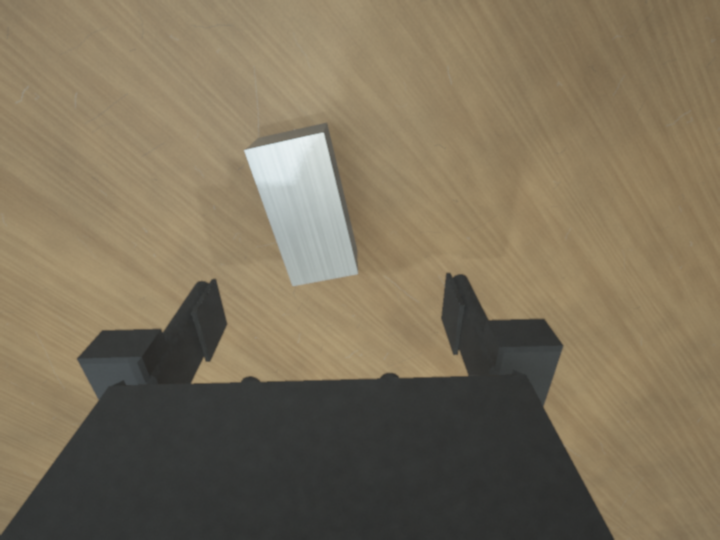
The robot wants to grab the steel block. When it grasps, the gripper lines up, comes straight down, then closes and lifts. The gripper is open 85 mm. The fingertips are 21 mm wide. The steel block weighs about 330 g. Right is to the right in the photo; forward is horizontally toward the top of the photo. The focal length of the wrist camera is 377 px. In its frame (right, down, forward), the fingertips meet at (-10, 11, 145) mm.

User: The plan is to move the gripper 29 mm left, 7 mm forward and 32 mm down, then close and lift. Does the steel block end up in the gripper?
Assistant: Yes.
